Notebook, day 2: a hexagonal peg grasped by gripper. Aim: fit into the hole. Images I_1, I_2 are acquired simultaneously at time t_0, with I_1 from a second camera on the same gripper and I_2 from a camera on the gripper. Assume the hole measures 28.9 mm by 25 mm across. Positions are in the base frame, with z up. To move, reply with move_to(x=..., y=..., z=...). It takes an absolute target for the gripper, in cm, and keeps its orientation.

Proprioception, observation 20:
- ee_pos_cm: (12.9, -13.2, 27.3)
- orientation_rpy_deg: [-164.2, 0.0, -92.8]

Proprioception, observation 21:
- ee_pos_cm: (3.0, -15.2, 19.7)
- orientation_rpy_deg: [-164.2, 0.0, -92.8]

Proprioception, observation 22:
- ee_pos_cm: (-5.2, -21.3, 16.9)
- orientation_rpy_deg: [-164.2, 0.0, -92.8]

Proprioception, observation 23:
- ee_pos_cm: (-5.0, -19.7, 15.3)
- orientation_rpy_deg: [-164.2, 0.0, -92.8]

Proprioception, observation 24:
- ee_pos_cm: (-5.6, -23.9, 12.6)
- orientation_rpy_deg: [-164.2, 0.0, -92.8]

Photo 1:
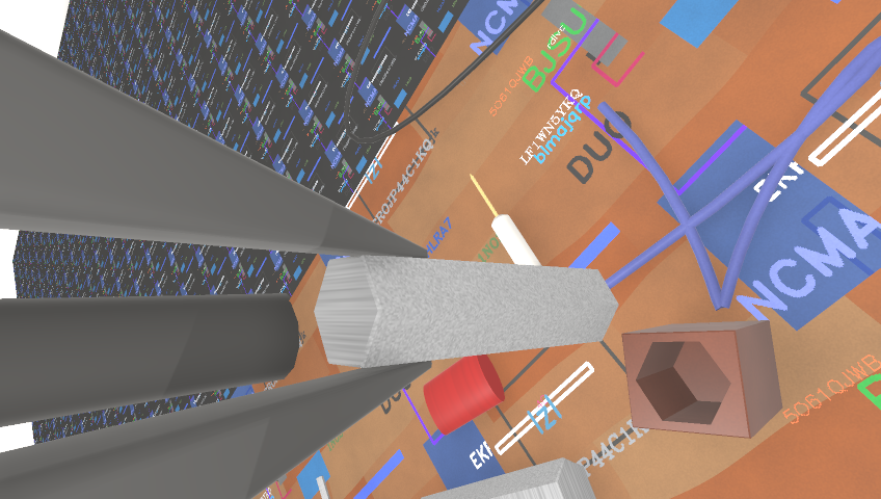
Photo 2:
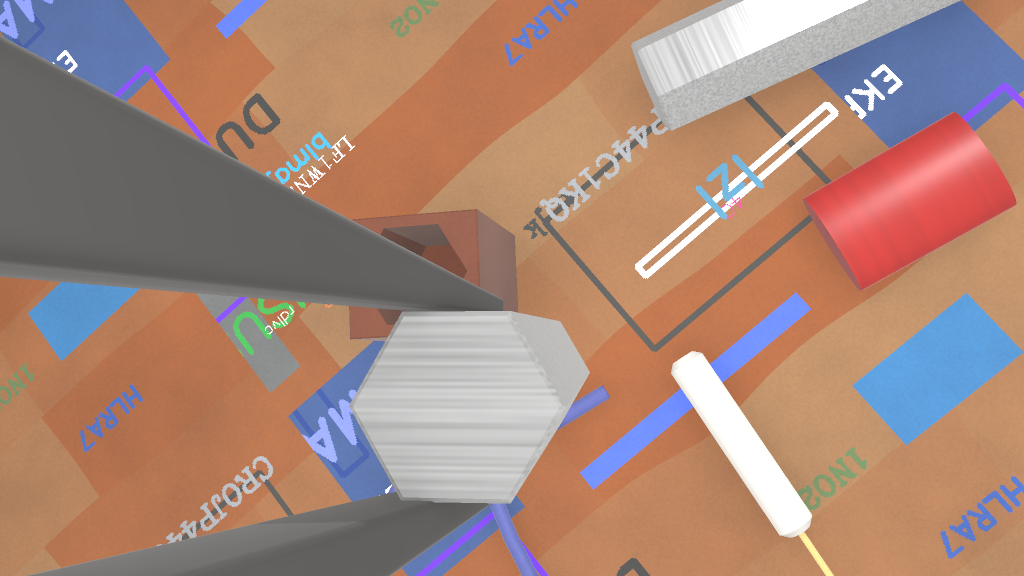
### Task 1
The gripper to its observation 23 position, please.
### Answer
move_to(x=-5.0, y=-19.7, z=15.3)

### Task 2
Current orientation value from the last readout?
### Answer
[-164.2, 0.0, -92.8]
